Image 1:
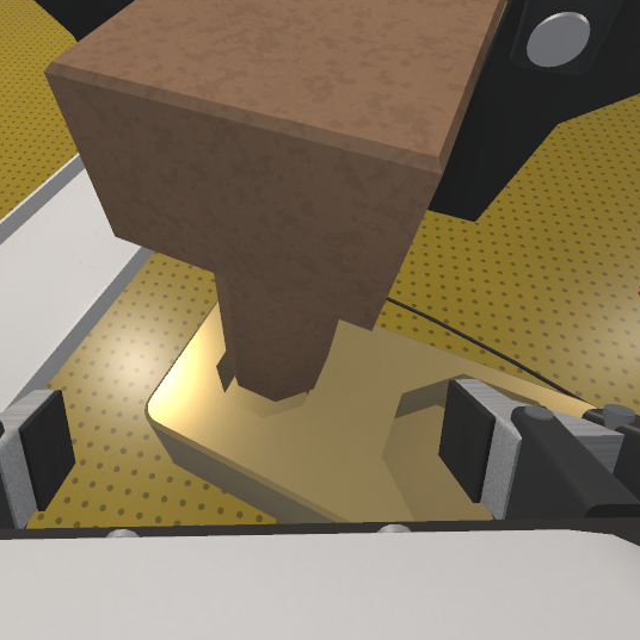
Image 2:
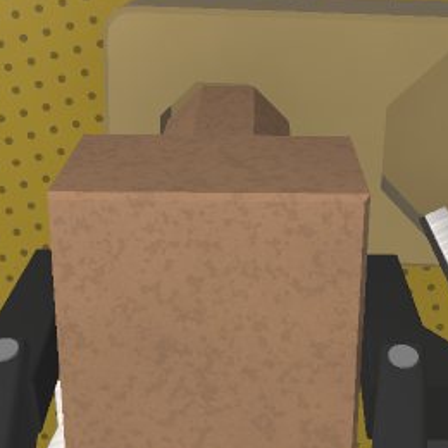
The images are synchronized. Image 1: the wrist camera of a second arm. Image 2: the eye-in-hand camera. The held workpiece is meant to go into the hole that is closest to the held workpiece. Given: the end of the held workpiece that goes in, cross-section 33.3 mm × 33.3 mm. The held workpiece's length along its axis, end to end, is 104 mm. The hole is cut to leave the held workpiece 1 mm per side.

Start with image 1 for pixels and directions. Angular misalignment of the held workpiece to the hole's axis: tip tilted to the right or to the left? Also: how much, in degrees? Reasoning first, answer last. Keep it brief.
Tip at x=276, y=355
50 mm back along its center line: x=282, y=264
If it were straight, that would be at x=282, y=256
The difference has a component of 0.8 px to the right
At about 3.94 px/mm, that's 0.8 / 3.94 = 0.2 mm
Its tail end leans asin(0.2 / 50) = 0° that way
Answer: 0°
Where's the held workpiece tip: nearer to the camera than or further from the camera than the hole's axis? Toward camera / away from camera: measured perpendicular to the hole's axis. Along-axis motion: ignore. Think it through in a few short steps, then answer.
Image 1: tip at x=276, y=355, hole at x=266, y=369
Image 2: tip at x=228, y=142, hole at x=220, y=142
Let g be the gap along the axis, d the offset away from image 1's camera, and s the offset to the right in image 1
s ≈ 3.4 mm
In image 1 it looks 5.0 mm out along the axis: 0.48 g + 0.88 d - 0.02 s = 5.0
In image 2 it looks -0.5 mm out along the axis: 0.27 g - 0.79 d - 0.55 s = -0.5
Solving: g = 8.4 mm, d = 1.2 mm
Answer: Further
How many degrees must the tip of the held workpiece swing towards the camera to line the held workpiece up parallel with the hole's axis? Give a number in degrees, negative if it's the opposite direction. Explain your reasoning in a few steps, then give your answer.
If it were straight, the held workpiece would be seen about 31° from end-on
It's seen about 28° from end-on
Its tail end leans 31 - 28 = 3° nearer to the camera, so its tip points further from the camera
Answer: 3
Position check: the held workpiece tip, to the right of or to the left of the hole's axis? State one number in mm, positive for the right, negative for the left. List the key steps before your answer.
Tip at x=276, y=355, hole at x=266, y=369
Gap along the axis ≈ 8.4 mm
Pushed straight in, it lands at x=276, y=367
Its miss has a component of 9.2 px to the right
Scale that way ≈ 2.68 px/mm
Offset = 9.2 / 2.68 = 3.4 mm
Answer: 3.4
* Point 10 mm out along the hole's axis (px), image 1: x=267, y=355
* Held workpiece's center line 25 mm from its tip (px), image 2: x=225, y=173
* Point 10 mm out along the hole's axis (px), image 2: x=218, y=152
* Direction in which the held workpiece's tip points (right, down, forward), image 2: [-0.02, -0.30, 0.95]
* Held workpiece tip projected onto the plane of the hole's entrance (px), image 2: x=230, y=134
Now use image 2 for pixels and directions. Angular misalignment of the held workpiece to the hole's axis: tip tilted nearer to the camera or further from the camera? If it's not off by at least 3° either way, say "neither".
neither
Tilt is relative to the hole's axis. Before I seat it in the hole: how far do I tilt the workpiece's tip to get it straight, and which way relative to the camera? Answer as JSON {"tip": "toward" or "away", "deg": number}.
{"tip": "away", "deg": 2}
